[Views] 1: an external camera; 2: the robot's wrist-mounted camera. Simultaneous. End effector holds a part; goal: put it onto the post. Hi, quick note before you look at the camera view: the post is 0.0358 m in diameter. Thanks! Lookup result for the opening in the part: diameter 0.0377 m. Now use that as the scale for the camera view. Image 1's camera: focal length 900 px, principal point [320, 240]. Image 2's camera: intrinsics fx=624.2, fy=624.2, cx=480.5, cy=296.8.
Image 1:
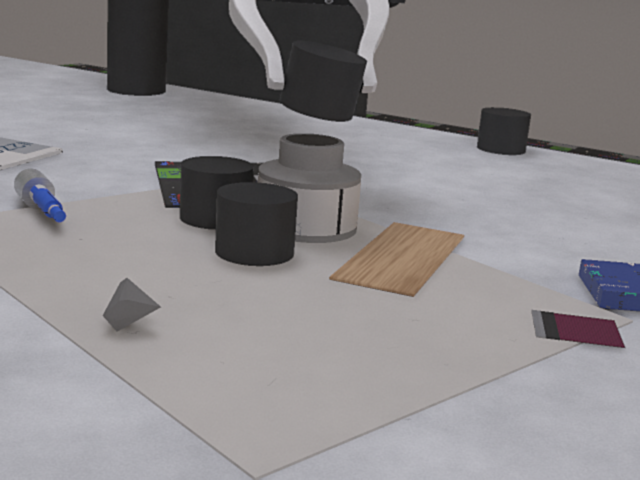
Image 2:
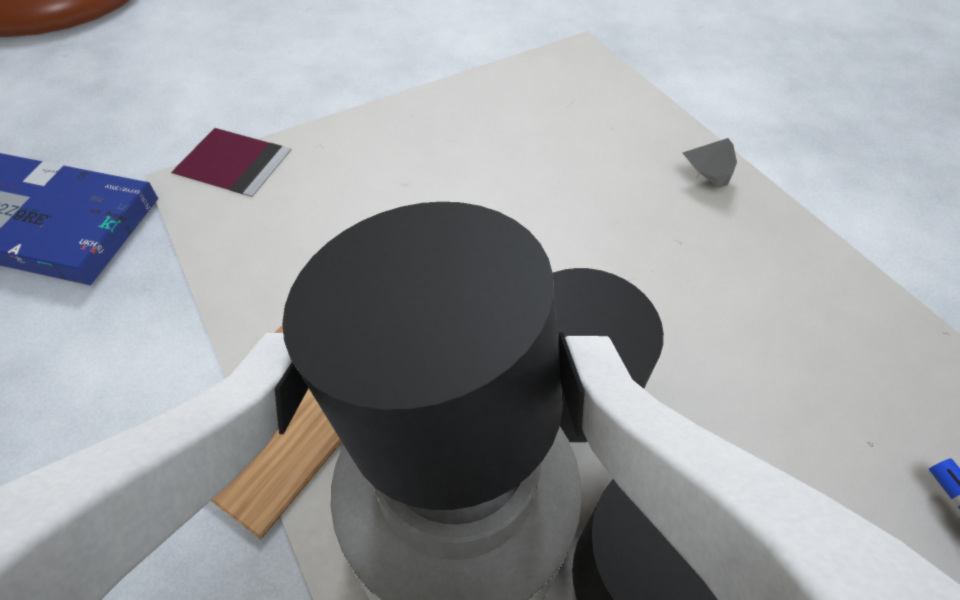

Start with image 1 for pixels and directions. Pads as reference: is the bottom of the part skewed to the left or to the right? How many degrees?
left, 9°

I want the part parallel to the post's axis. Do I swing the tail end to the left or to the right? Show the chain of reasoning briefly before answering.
Bottom at [315, 109]
30 mm back along its center line: [329, 55]
If it were straight, that would be at [319, 53]
The difference has a component of 9.6 px to the right
At about 1.88 px/mm, that's 9.6 / 1.88 = 5.1 mm
Its tail end leans asin(5.1 / 30) = 10° that way, so its bottom points to the left
=> left

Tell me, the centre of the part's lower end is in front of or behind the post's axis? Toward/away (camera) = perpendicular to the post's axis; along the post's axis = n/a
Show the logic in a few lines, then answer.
Image 1: bottom at [315, 109], post at [312, 139]
Image 2: bottom at [452, 404], post at [455, 452]
Let g be the gap along the axis, d the offset away from image 1's camera, and s the offset to the right in image 1
s ≈ 0.9 mm
In image 1 it looks 16.6 mm out along the axis: 0.98 g + 0.21 d = 16.6
In image 2 it looks 8.7 mm out along the axis: 0.38 g - 0.89 d + 0.23 s = 8.7
Solving: g = 17.4 mm, d = -2.1 mm
=> in front

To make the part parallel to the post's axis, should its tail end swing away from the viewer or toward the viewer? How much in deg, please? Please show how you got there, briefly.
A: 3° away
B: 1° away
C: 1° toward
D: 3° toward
If it were straight, the part would be seen about 80° from end-on
It's seen about 77° from end-on
Its tail end leans 80 - 77 = 3° toward the viewer, so its bottom points away from the viewer
=> A

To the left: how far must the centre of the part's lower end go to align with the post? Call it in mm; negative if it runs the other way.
+0.9

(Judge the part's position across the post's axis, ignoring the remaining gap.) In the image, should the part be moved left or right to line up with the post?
Left
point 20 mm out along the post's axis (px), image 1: [314, 103]
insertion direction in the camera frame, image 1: [-0.07, 0.95, 0.31]
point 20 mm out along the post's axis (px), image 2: [454, 408]
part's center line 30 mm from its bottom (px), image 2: [419, 299]
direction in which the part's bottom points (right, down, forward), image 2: [0.14, 0.66, 0.74]
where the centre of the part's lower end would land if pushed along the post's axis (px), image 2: [454, 442]
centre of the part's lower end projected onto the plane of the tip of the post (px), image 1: [313, 140]
